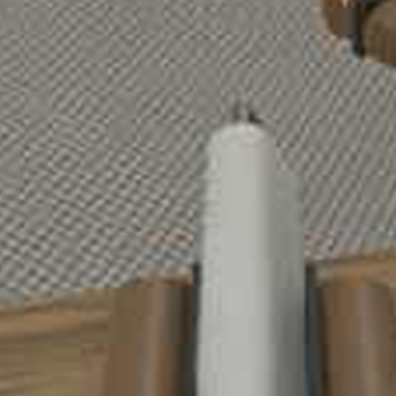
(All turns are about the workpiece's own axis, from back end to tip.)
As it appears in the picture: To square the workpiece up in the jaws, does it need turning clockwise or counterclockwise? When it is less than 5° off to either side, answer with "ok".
Clockwise
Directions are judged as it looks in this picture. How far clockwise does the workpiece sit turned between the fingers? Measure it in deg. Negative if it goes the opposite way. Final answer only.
-26
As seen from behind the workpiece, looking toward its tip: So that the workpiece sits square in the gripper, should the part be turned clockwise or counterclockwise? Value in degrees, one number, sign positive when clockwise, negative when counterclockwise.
+26
